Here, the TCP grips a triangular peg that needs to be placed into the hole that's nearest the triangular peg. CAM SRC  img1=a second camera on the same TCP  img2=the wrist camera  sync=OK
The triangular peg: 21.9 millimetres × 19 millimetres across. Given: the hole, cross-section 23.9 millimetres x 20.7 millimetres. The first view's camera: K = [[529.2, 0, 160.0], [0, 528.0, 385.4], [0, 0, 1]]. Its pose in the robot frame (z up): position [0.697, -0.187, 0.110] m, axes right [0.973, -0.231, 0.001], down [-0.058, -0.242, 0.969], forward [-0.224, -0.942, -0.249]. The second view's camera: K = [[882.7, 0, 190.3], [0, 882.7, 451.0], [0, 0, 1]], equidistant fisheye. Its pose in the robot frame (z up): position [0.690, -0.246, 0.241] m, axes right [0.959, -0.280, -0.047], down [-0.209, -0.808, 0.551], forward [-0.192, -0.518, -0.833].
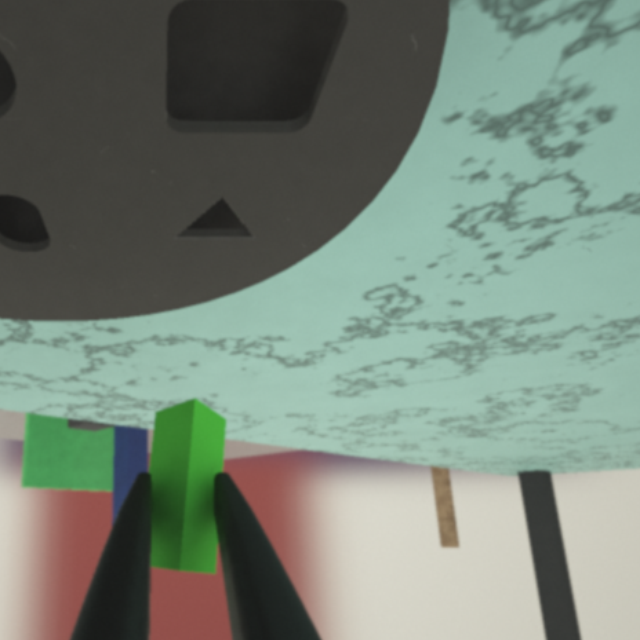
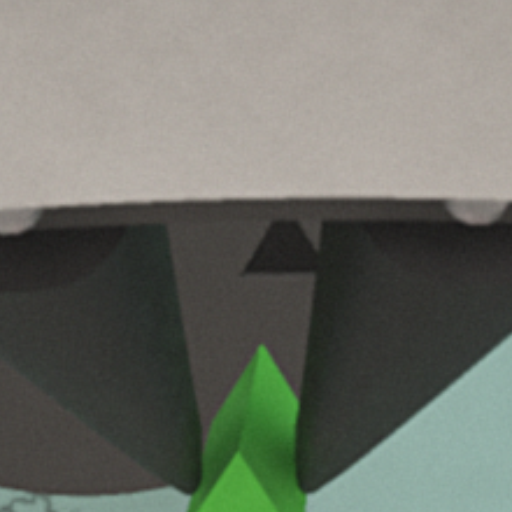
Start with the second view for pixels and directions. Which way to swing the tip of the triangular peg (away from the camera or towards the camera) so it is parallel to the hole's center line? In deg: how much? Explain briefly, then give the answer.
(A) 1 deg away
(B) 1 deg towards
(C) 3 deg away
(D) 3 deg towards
If it were straight, the triangular peg would be seen about 30° from end-on
It's seen about 27° from end-on
Its back end leans 30 - 27 = 3° towards the camera, so its tip points away from the camera
Answer: D

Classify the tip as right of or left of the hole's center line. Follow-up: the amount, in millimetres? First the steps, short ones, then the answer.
Tip at (262, 398), hole at (285, 252)
Gap along the axis ≈ 53.1 mm
Pushed straight in, it lands at (257, 298)
Its miss has a component of 32.1 px left
Scale that way ≈ 3.81 px/mm
Offset = 32.1 / 3.81 = 8.4 mm
Answer: Left, 8.4 mm

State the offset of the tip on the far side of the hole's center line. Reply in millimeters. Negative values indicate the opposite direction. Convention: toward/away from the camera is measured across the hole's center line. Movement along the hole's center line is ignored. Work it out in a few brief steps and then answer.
The second view: tip at (262, 398), hole at (285, 252)
The first view: tip at (192, 410), hole at (217, 226)
Let g be the gap along the axis, d the offset away from the second view's camera, and s the offset to the right in the second view
s ≈ -8.4 mm
In the second view it looks 30.1 mm out along the axis: 0.35 g + 0.93 d + 0.05 s = 30.1
In the first view it looks 51.7 mm out along the axis: 0.86 g + 0.51 d + 0.02 s = 51.7
Solving: g = 52.6 mm, d = 13.0 mm
Answer: 13.0

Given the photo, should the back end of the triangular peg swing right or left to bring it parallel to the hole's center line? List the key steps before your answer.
Tip at (262, 398)
30 mm back along its center line: (248, 470)
If it were straight, that would be at (265, 479)
The difference has a component of 16.7 px left
At about 5.44 px/mm, that's 16.7 / 5.44 = 3.1 mm
Its back end leans asin(3.1 / 30) = 6° that way, so its tip points right
Answer: Right
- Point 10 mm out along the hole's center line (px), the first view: (218, 256)
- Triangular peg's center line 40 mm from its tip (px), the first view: (179, 550)
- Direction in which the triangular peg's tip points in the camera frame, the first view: [0.11, -0.95, 0.31]
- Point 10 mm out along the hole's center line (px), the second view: (287, 266)
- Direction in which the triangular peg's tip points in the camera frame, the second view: [0.16, -0.50, 0.85]
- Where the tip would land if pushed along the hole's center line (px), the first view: (189, 248)

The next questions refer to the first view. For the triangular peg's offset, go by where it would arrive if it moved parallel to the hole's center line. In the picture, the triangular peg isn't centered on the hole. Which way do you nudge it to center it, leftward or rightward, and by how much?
Rightward, 8.6 mm

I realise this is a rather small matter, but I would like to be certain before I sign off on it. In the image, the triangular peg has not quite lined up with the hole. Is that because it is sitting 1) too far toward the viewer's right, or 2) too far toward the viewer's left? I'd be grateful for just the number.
2

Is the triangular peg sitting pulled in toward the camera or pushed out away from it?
Pushed out away from the camera, 12.4 mm.

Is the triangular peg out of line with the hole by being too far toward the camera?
No
